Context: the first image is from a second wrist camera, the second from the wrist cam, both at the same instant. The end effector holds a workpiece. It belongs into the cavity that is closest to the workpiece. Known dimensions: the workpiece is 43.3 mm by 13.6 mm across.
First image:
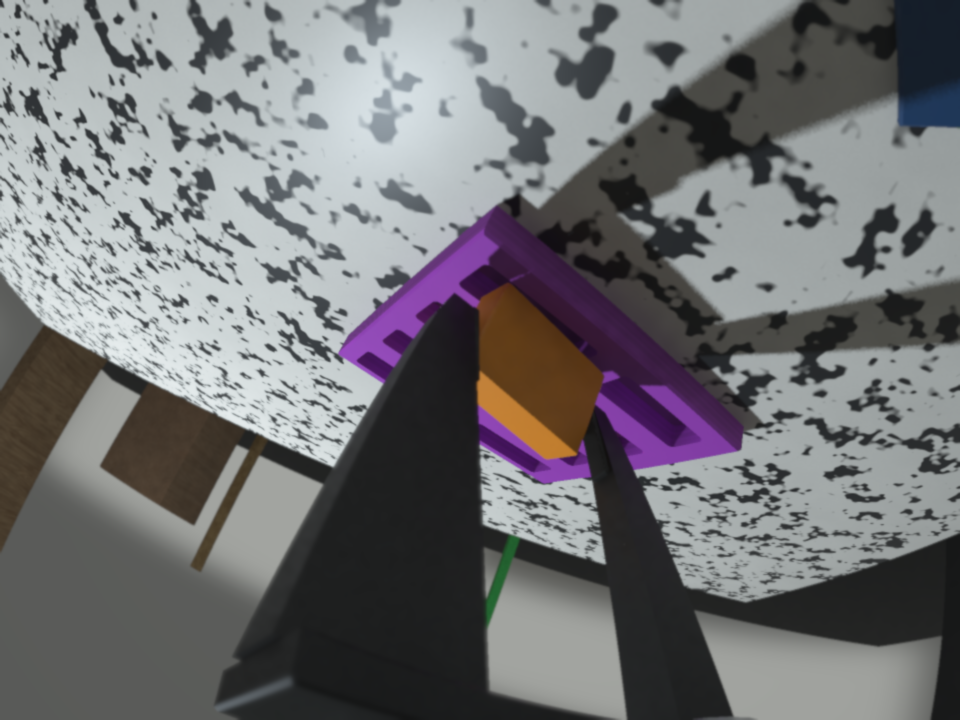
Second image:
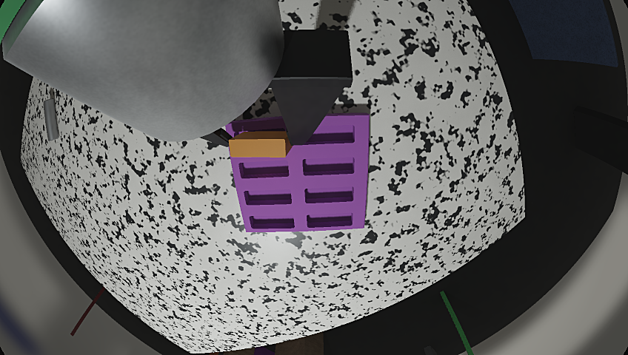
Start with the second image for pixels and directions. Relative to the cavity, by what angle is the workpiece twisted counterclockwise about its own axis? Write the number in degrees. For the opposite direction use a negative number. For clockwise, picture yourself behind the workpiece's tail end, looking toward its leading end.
-3
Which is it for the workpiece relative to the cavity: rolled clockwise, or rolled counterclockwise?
clockwise
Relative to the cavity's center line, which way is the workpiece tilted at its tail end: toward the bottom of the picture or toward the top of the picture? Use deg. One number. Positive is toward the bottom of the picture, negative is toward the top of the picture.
0
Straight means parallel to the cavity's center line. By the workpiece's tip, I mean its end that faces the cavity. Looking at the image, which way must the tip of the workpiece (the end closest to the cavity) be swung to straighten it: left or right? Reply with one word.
left
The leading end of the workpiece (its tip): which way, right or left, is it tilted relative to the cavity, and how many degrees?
Right, 5°
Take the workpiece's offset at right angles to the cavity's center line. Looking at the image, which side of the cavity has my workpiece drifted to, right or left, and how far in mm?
Right, 7.2 mm
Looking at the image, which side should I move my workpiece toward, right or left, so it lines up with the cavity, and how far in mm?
Left, 7.2 mm
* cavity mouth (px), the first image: [530, 319]
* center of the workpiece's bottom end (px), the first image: [545, 338]
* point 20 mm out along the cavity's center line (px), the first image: [509, 374]
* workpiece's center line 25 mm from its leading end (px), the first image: [515, 404]
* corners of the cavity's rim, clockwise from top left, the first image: [456, 284], [486, 262], [600, 353], [566, 366]
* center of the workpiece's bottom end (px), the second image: [267, 139]
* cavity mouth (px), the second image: [259, 138]
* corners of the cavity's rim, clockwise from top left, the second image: [233, 132], [284, 127], [286, 145], [236, 149]
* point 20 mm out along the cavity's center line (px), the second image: [253, 144]
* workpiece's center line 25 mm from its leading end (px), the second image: [257, 146]
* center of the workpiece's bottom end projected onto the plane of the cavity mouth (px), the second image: [267, 138]
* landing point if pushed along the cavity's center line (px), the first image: [546, 332]
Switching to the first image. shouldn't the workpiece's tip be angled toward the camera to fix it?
yes
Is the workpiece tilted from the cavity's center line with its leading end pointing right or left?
right
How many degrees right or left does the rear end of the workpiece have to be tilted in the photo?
4° right.
